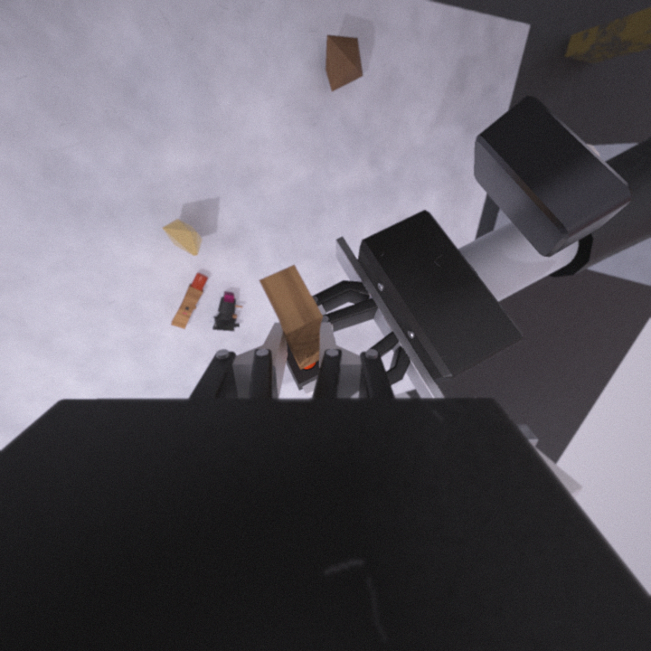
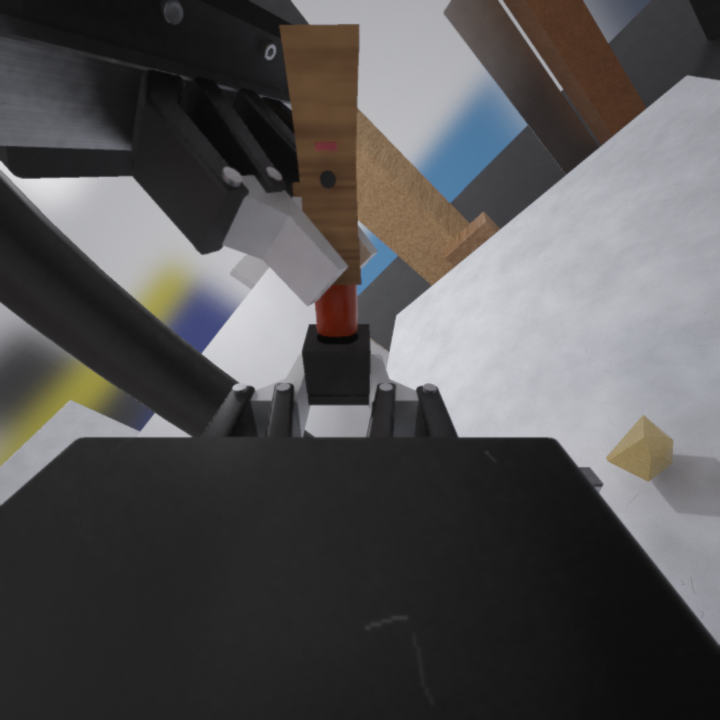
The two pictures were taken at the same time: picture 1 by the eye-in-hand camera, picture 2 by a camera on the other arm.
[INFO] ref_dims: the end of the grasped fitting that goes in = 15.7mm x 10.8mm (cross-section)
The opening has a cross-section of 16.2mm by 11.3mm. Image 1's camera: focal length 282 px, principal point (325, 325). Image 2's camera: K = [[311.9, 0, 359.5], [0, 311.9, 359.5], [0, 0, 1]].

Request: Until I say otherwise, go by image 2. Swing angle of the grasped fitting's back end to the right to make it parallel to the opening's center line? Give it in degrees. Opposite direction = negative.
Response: 0
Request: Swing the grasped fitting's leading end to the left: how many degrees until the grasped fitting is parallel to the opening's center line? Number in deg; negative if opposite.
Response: 0
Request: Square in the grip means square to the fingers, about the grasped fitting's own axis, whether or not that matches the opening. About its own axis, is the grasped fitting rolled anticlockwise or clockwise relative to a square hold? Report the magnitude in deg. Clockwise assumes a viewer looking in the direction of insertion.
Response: 27 degrees anticlockwise
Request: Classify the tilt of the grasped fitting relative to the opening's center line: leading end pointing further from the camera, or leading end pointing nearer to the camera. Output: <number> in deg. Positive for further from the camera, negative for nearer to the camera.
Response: -4
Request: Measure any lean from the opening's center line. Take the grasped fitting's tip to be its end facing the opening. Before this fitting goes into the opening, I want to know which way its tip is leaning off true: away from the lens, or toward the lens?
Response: Toward the lens
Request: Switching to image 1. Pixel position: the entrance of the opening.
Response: (305, 356)
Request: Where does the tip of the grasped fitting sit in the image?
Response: (304, 355)
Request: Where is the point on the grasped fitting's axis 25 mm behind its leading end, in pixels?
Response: (302, 344)
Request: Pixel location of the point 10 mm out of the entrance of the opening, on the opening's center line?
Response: (305, 352)
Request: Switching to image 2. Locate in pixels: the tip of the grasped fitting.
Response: (337, 330)
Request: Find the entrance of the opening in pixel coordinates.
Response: (337, 336)
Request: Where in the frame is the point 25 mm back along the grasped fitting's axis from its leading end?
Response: (333, 264)
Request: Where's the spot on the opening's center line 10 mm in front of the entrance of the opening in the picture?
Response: (336, 313)
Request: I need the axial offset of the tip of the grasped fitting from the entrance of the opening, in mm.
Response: 3
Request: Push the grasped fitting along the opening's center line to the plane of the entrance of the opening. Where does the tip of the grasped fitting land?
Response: (337, 336)
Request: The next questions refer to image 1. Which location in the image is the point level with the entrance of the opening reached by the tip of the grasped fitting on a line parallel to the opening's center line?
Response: (304, 356)
